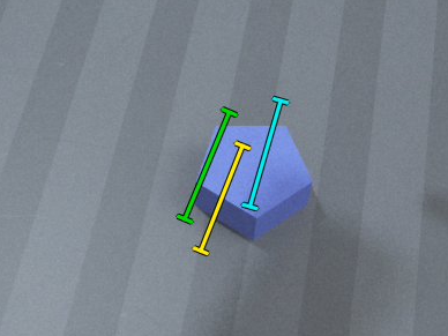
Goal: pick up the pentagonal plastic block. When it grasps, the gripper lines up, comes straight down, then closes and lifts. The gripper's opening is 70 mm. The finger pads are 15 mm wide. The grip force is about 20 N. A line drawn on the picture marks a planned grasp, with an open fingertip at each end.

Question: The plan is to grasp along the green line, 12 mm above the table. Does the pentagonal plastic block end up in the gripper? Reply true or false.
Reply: true
